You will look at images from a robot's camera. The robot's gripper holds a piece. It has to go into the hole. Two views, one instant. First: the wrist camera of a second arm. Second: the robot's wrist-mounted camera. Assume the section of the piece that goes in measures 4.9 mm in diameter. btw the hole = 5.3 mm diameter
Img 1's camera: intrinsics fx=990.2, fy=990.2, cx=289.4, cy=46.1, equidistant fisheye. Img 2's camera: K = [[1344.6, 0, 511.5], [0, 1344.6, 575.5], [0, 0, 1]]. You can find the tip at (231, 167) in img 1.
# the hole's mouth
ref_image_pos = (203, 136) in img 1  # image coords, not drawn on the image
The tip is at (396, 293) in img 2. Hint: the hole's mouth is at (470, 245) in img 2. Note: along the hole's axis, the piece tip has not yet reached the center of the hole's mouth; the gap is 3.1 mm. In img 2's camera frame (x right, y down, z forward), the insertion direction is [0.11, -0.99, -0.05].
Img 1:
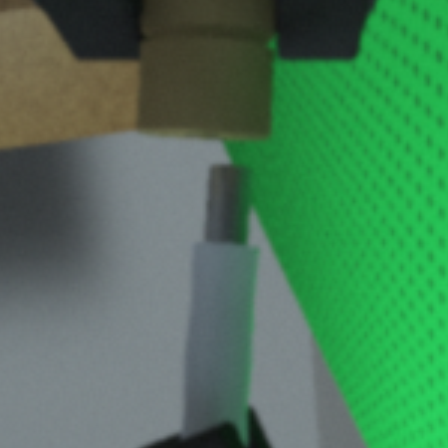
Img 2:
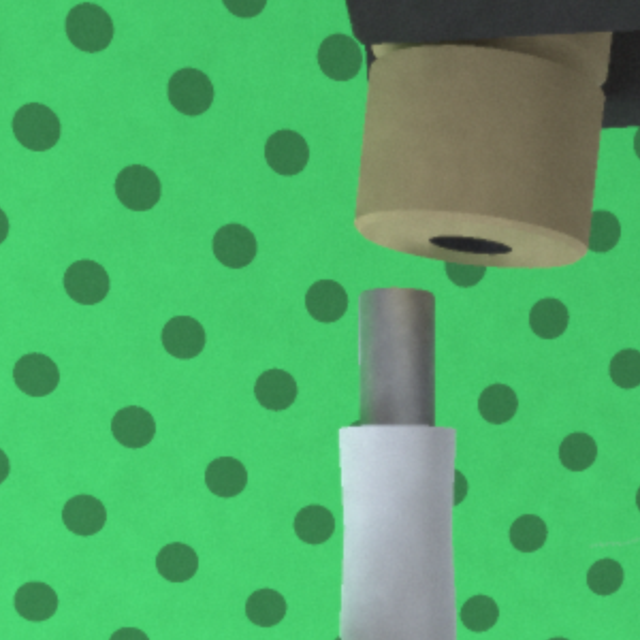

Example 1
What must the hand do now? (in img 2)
Tilt the piece's rear end 6 degrees left, pivoting on its tip. Move the piece 4.3 mm right and 3.0 mm toward the camera. Then guide it straight in.
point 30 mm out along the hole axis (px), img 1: (192, 410)
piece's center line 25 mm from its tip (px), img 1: (216, 390)
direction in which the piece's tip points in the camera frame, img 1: [0.06, -0.97, 0.25]
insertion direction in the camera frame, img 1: [0.04, -0.99, 0.14]
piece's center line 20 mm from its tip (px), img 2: (398, 603)
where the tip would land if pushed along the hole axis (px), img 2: (401, 245)
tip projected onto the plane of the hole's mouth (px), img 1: (232, 140)
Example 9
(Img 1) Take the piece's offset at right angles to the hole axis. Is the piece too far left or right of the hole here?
right
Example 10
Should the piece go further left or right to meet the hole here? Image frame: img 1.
left
